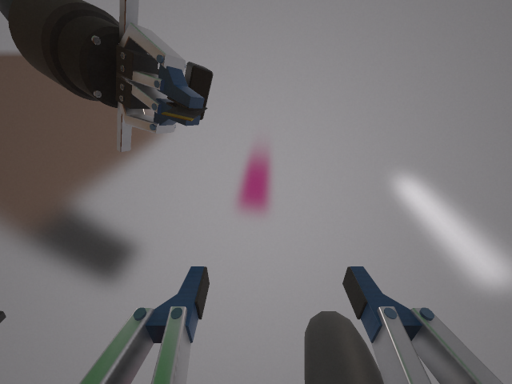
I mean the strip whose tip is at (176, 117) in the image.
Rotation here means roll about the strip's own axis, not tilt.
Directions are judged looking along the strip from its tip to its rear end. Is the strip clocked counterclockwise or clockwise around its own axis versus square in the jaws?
counterclockwise
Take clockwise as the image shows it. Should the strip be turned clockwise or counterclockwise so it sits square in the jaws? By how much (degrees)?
clockwise, 8.5°
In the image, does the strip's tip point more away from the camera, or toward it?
toward
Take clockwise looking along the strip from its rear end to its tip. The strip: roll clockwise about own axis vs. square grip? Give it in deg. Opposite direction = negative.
8.5
